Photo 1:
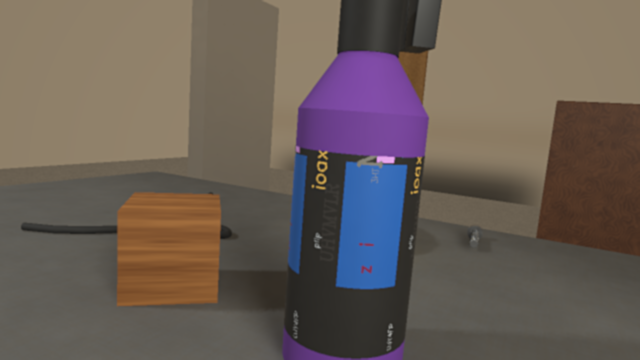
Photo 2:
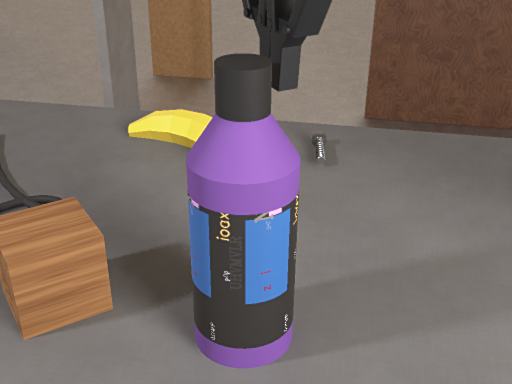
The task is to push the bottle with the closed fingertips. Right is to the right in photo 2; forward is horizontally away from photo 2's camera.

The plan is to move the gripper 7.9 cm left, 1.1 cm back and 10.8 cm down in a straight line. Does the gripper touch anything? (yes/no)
yes
